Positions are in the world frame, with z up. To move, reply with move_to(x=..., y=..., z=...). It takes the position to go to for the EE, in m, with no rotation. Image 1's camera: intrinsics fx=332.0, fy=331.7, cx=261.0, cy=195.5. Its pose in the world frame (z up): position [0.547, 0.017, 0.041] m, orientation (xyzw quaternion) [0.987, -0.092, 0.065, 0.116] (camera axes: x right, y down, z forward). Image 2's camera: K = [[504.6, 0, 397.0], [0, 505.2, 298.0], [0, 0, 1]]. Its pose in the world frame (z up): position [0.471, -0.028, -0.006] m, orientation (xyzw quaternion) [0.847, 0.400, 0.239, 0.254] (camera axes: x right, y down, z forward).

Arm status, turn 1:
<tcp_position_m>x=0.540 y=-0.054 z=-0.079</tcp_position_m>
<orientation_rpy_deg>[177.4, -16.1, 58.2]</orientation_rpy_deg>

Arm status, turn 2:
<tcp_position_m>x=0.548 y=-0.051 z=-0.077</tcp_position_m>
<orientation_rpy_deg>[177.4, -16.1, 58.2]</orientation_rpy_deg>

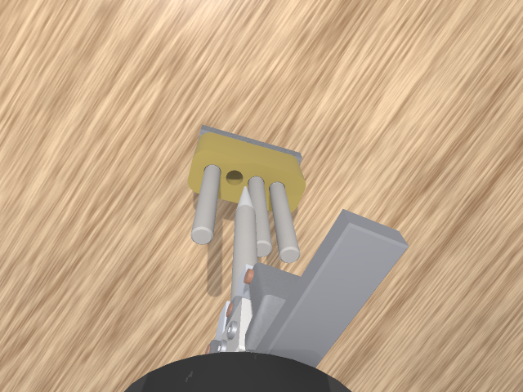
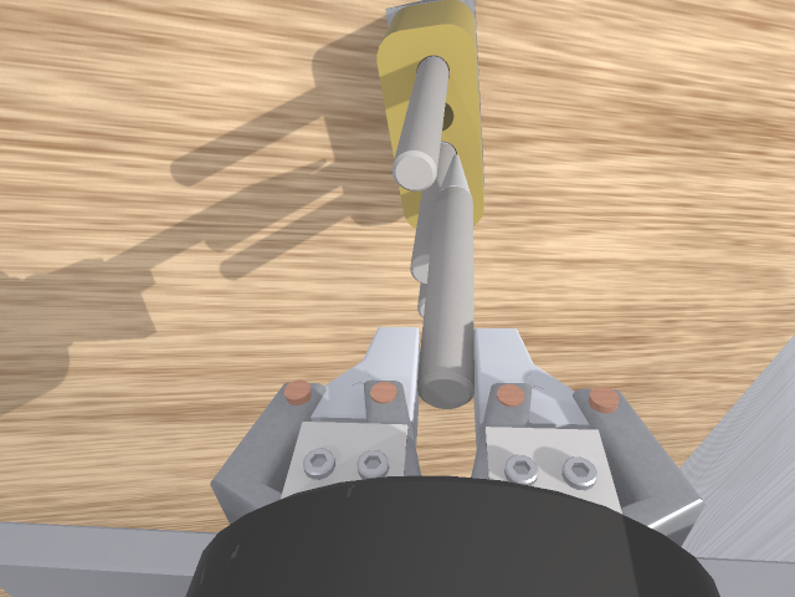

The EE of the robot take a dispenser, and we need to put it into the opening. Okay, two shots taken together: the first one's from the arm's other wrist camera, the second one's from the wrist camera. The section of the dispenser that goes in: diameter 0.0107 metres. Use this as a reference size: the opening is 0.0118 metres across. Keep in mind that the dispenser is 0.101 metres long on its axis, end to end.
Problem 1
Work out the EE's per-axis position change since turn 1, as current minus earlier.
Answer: x=0.008 y=0.003 z=0.002
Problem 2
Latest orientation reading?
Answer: [177.4, -16.1, 58.2]
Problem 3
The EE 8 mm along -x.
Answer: move_to(x=0.540, y=-0.051, z=-0.077)
